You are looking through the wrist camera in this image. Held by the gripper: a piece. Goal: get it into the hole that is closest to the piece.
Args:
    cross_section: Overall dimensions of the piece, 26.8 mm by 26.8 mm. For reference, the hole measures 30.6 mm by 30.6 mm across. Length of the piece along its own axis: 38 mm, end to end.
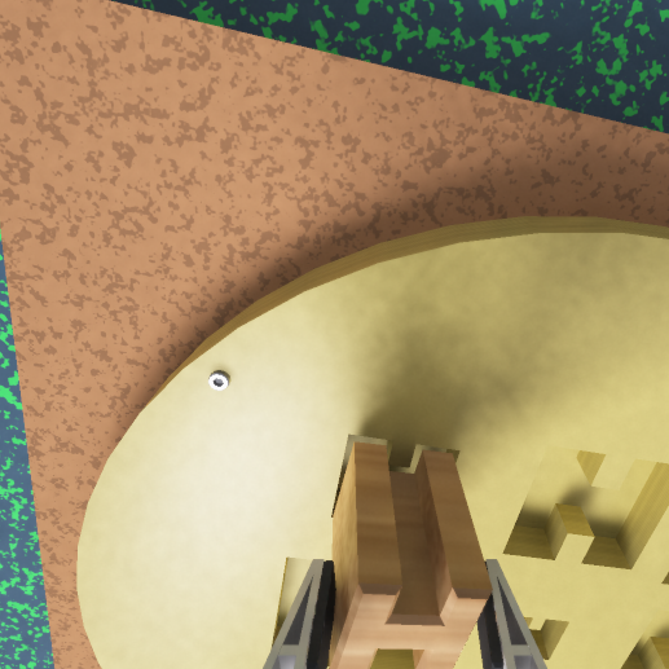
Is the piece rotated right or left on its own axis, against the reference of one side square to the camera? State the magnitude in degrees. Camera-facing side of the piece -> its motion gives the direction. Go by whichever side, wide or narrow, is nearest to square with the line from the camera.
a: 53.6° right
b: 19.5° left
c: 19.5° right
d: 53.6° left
c
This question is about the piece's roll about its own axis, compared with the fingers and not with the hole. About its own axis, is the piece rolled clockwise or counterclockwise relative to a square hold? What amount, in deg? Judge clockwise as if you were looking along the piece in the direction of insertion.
15.1° clockwise
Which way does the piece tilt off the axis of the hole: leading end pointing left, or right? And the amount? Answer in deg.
5.3° left
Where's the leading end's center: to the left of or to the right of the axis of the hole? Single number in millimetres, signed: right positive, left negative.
-0.6
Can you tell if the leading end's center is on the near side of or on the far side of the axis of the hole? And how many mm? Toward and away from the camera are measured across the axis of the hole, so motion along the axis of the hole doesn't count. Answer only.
2.6 mm to the near side
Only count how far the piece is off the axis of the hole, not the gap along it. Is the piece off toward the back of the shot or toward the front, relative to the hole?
Toward the front
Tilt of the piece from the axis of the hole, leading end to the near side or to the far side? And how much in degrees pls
1.1° to the near side
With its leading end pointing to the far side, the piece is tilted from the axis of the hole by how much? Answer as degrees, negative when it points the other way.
-1.1
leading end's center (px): [391, 482]
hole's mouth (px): [393, 485]
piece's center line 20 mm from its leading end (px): [399, 550]
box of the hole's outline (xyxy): [331, 435, 459, 529]
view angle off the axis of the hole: 46.5°
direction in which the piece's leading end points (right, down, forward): [-0.12, -0.39, 0.91]
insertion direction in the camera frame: [-0.03, -0.38, 0.93]
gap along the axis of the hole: 1.4 mm
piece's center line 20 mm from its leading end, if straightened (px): [391, 549]
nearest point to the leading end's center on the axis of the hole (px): [393, 488]
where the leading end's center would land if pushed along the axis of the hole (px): [391, 478]
